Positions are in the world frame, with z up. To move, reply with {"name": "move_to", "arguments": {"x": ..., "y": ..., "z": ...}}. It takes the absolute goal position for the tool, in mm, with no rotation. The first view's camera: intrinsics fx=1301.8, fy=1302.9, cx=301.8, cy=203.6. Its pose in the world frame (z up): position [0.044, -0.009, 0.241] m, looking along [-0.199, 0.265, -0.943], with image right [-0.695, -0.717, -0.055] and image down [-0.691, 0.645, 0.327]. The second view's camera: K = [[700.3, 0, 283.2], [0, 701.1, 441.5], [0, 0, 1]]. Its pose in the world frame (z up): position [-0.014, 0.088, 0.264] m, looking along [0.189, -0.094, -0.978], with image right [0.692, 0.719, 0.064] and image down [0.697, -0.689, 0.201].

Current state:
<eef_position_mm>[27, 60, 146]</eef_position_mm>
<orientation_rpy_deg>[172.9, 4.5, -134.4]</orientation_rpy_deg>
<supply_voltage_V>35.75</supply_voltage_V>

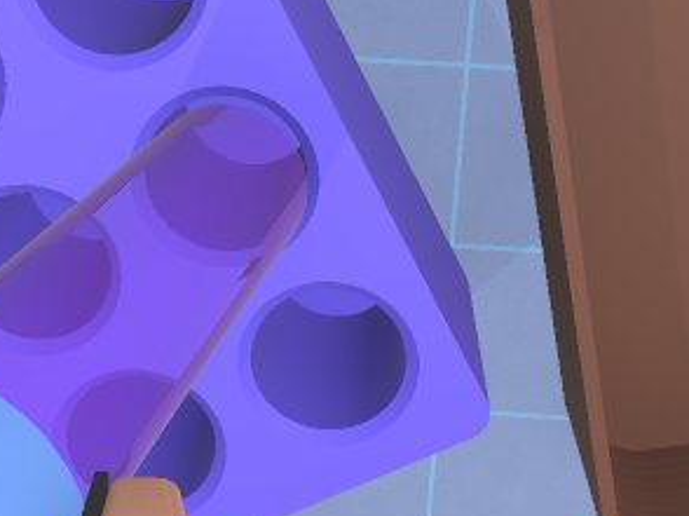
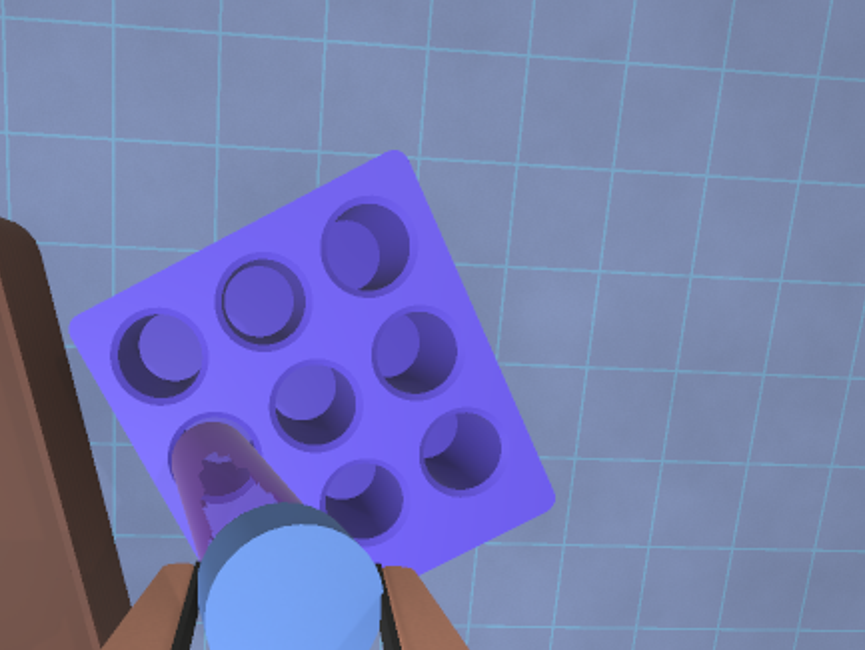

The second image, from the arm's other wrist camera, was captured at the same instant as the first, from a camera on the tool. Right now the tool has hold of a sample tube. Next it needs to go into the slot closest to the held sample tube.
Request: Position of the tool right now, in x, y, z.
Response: [27, 60, 146]
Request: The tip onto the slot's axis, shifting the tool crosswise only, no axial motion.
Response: {"name": "move_to", "arguments": {"x": 28, "y": 61, "z": 146}}
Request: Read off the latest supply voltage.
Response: 35.75 V
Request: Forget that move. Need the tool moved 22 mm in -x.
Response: {"name": "move_to", "arguments": {"x": 5, "y": 60, "z": 146}}
